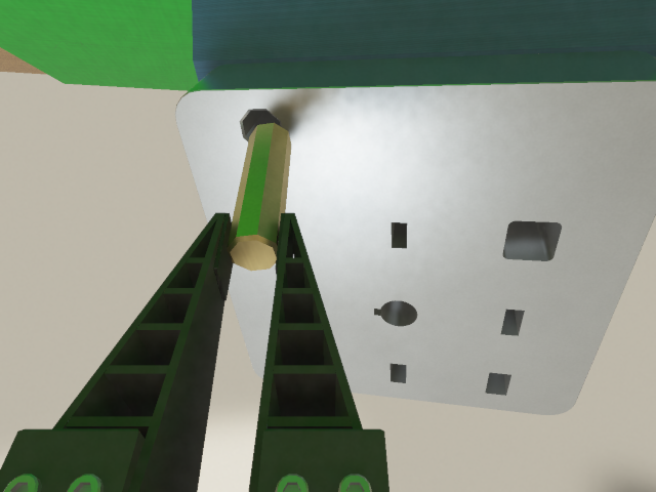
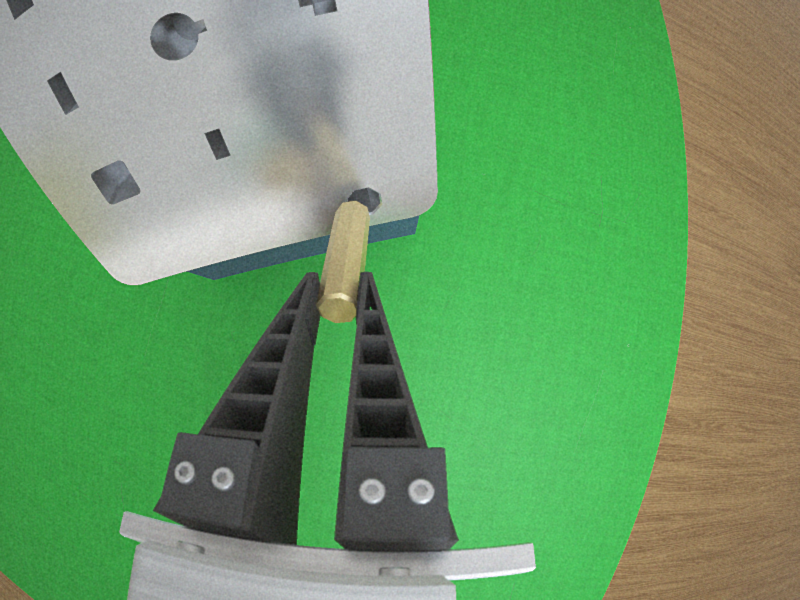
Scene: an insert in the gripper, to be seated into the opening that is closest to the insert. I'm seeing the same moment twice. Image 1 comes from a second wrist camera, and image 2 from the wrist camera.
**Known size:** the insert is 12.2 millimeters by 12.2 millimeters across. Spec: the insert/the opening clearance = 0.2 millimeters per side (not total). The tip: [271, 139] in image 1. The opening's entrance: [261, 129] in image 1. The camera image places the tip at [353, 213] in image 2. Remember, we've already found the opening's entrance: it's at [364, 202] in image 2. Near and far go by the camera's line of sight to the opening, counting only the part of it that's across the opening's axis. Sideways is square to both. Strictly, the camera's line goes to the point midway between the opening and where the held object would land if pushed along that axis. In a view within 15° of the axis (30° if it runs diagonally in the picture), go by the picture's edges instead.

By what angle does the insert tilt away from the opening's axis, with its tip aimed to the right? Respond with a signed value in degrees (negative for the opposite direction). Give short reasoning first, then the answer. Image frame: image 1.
Tip at [271, 139]
30 mm back along its center line: [261, 203]
If it were straight, that would be at [238, 190]
The difference has a component of 26.3 px to the right
At about 3.84 px/mm, that's 26.3 / 3.84 = 6.8 mm
Its rear end leans asin(6.8 / 30) = 13° that way, so its tip points to the left
So: -13
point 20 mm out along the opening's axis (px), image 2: [371, 237]
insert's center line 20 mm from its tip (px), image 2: [347, 246]
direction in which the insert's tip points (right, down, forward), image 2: [0.00, -0.73, 0.69]
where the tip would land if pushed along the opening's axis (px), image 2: [351, 204]
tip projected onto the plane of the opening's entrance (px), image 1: [276, 131]

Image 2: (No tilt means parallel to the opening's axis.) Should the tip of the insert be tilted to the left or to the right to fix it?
The tip should be tilted to the left.

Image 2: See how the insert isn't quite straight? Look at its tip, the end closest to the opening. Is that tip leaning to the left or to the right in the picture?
Right
